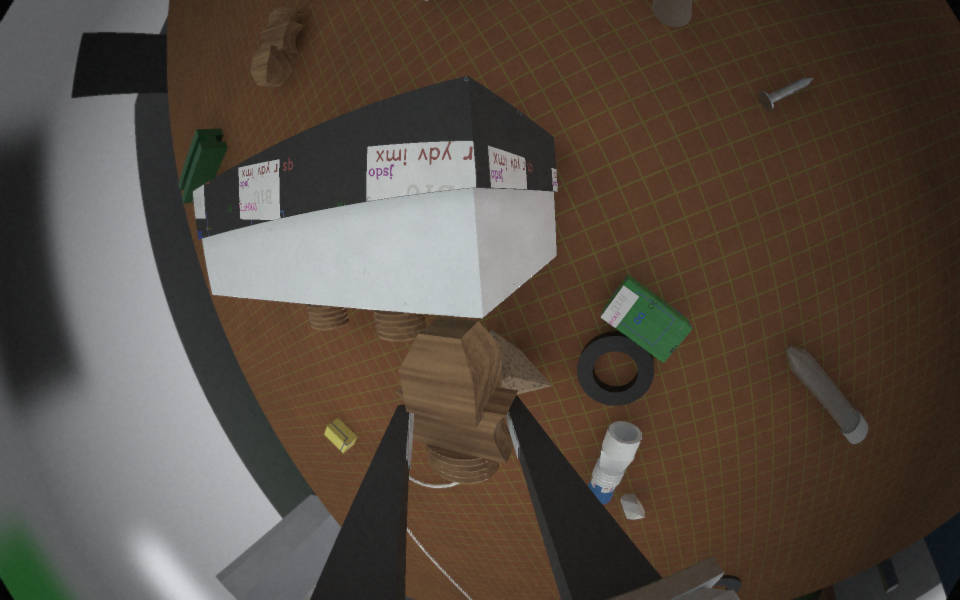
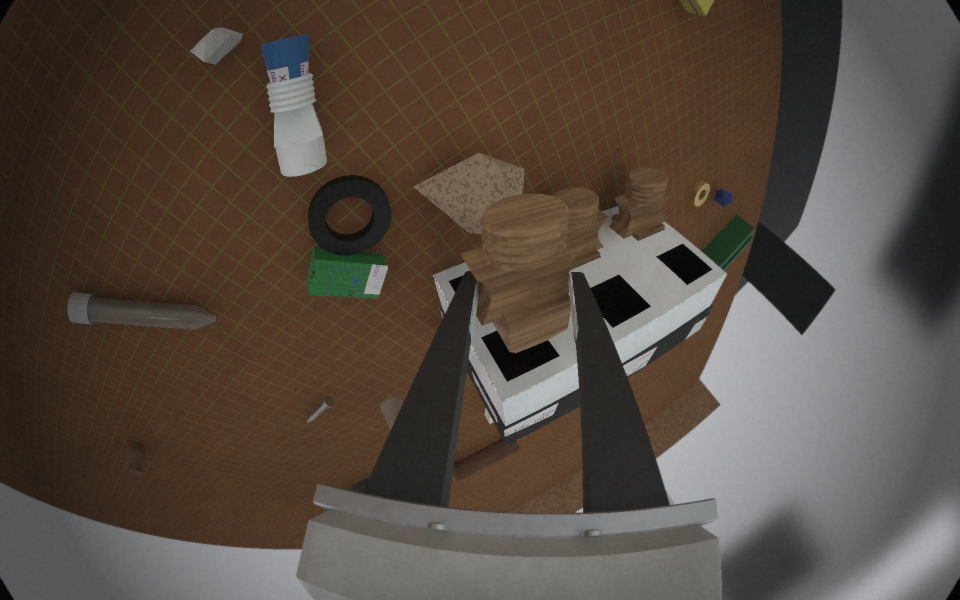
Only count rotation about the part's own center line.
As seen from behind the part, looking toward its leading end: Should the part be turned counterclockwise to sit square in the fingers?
No
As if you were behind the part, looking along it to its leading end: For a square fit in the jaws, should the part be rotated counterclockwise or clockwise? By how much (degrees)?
Clockwise, 27.7°
